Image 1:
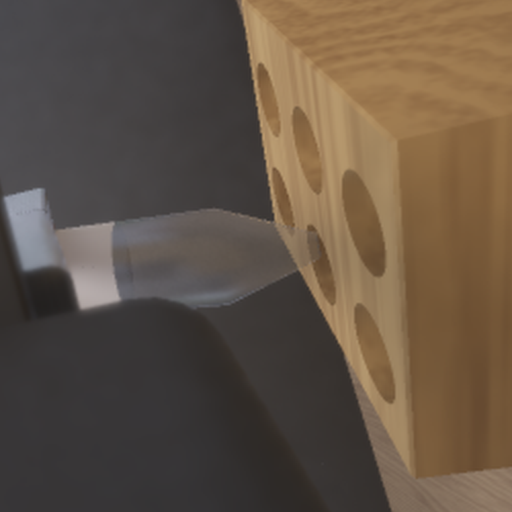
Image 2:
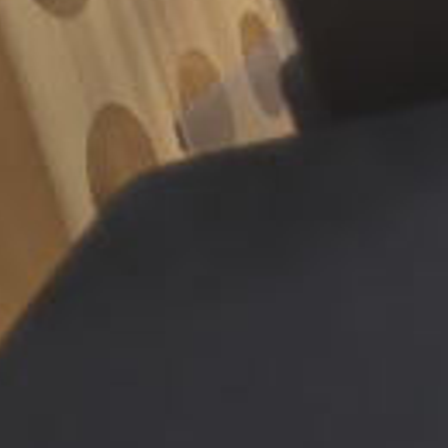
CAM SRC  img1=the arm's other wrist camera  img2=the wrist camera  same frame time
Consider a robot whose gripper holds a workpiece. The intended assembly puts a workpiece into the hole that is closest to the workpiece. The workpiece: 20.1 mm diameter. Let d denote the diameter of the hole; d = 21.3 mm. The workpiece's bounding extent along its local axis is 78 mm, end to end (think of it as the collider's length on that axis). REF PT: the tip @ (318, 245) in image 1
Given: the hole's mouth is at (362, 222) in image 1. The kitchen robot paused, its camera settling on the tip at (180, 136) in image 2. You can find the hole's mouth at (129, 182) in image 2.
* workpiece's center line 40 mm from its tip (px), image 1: (117, 267)
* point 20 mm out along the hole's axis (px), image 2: (275, 138)
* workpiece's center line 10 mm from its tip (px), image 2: (256, 111)
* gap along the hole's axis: 8.0 mm
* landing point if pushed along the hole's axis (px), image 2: (122, 154)
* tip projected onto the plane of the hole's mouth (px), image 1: (362, 236)
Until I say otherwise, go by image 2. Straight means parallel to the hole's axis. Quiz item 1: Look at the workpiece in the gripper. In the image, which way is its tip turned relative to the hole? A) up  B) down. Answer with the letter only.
B
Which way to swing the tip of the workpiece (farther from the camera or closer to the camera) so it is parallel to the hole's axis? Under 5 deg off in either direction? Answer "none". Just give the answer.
farther
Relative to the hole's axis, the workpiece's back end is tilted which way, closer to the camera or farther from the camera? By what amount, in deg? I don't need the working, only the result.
farther, 10 deg
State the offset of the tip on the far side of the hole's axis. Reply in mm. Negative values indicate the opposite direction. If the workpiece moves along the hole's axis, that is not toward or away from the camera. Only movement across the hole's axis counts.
0.1
